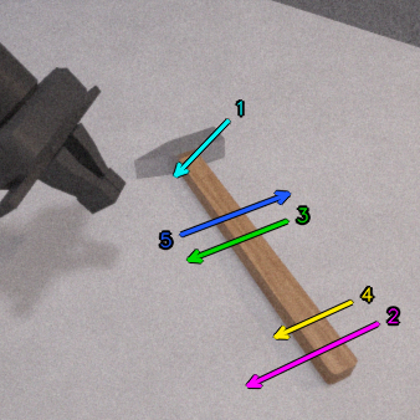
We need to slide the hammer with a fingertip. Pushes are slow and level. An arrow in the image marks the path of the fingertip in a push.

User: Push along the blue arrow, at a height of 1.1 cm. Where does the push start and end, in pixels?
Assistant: From (181, 234) to (287, 194)

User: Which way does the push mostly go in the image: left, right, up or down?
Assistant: right

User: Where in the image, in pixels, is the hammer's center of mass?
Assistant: (194, 165)

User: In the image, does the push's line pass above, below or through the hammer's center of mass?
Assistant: Below it

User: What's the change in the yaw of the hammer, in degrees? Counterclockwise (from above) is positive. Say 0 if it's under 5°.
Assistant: 44
